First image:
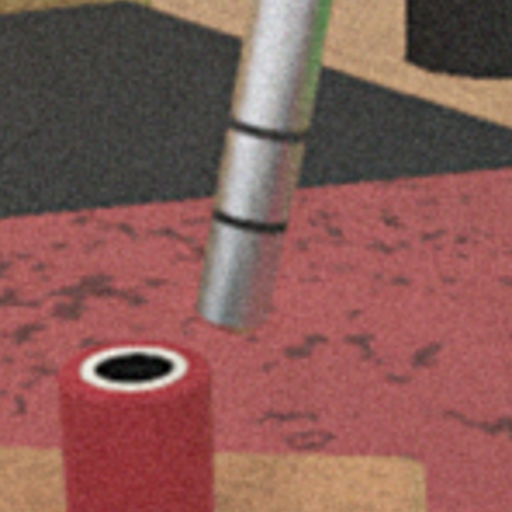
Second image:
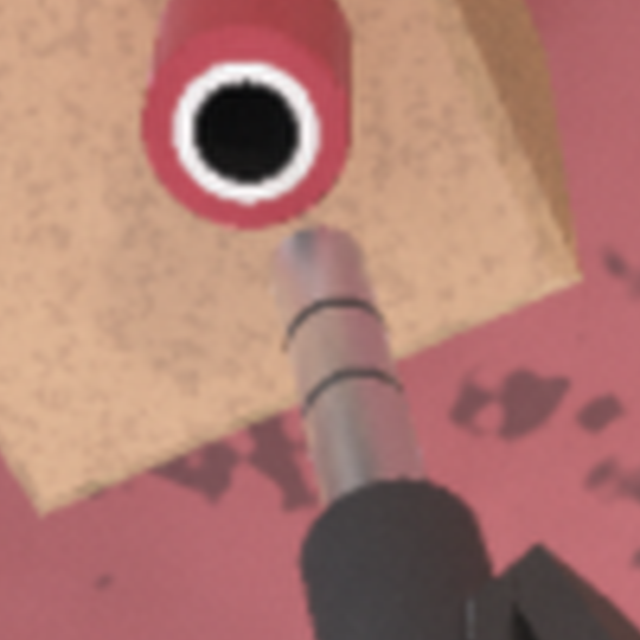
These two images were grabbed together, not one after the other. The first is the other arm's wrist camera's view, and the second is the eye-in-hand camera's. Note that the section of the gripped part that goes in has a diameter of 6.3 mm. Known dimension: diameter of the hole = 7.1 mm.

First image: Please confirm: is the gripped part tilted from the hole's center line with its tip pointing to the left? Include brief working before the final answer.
Tip at (229, 324)
20 mm back along its center line: (275, 90)
If it were straight, that would be at (225, 89)
The difference has a component of 50.7 px to the right
At about 12.47 px/mm, that's 50.7 / 12.47 = 4.1 mm
Its tail end leans asin(4.1 / 20) = 12° that way, so its tip points to the left
So: yes

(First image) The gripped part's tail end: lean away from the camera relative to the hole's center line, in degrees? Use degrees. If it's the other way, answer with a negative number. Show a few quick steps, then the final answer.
If it were straight, the gripped part would be seen about 68° from end-on
It's seen about 72° from end-on
Its tail end leans 72 - 68 = 4° further from the camera, so its tip points nearer to the camera
So: 4
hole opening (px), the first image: (134, 368)
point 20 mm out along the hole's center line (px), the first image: (123, 139)
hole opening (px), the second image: (246, 132)
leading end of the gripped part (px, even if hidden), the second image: (316, 260)
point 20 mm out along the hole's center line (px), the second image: (233, 266)
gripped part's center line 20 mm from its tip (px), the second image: (363, 446)
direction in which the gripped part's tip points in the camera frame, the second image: [-0.15, -0.72, 0.68]
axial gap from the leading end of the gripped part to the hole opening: 3.8 mm
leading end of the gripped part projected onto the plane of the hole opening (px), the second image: (317, 236)
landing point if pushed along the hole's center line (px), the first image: (230, 365)
